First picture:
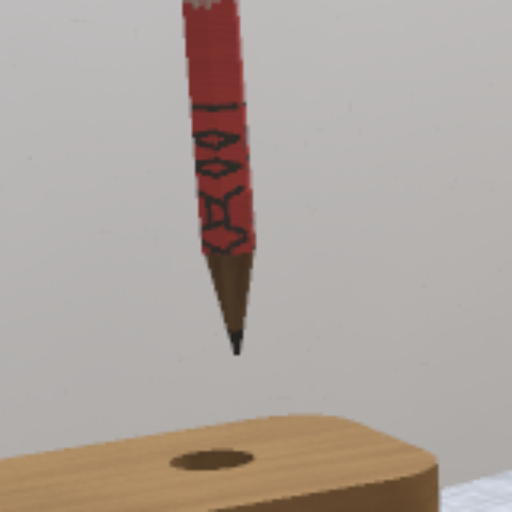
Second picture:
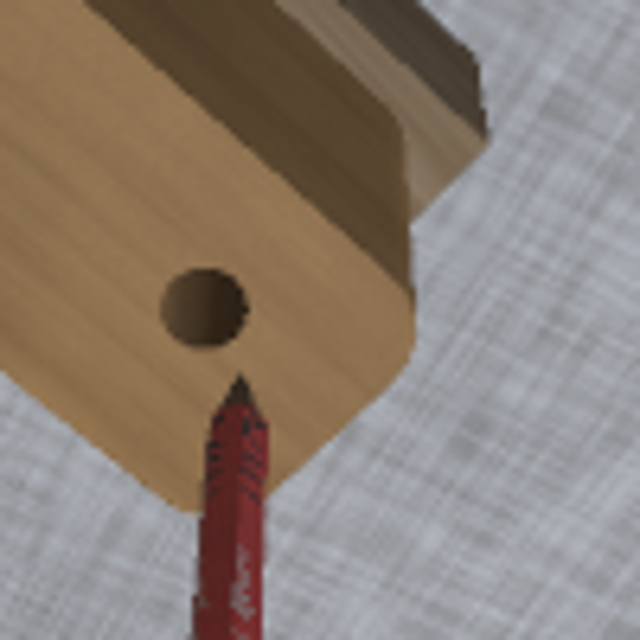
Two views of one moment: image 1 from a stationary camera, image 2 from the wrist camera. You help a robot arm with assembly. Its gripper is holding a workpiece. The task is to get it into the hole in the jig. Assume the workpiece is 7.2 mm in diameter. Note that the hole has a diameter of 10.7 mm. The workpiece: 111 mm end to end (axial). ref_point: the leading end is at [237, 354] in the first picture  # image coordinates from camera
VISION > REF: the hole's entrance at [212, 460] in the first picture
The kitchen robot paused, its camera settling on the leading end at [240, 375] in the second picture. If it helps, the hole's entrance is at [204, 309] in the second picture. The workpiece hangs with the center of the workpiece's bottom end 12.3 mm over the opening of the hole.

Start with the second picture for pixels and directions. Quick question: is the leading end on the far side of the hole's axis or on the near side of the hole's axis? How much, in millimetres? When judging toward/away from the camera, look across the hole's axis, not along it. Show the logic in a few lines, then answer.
The second picture: leading end at [240, 375], hole at [204, 309]
The first picture: leading end at [237, 354], hole at [212, 460]
Let g be the gap along the axis, d the offset away from the second picture's camera, and s the offset to the right in the second picture
s ≈ 5.1 mm
In the second picture it looks 7.0 mm out along the axis: 0.43 g + 0.9 d - 0.02 s = 7.0
In the first picture it looks 12.7 mm out along the axis: 0.97 g - 0.12 d + 0.2 s = 12.7
Solving: g = 12.3 mm, d = 2.0 mm
Answer: far side, 2.0 mm

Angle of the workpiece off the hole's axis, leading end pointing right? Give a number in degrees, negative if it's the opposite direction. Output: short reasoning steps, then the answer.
Leading end at [240, 375]
50 mm back along its center line: [226, 620]
If it were straight, that would be at [221, 617]
The difference has a component of 5.4 px right
At about 10.34 px/mm, that's 5.4 / 10.34 = 0.5 mm
Its rear end leans asin(0.5 / 50) = 1° that way, so its leading end points left
Answer: -1

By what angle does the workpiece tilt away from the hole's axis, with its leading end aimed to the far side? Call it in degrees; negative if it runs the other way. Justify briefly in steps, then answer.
Leading end at [240, 375]
50 mm back along its center line: [226, 620]
If it were straight, that would be at [221, 617]
The difference has a component of 2.5 px to the far side
At about 8.58 px/mm, that's 2.5 / 8.58 = 0.3 mm
Its rear end leans asin(0.3 / 50) = 0° that way
Answer: 0
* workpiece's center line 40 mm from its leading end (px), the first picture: [211, 24]
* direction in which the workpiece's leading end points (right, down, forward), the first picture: [0.02, 0.93, 0.37]
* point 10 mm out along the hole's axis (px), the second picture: [199, 347]
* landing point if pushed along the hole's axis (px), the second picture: [244, 327]
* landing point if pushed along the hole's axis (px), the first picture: [245, 451]
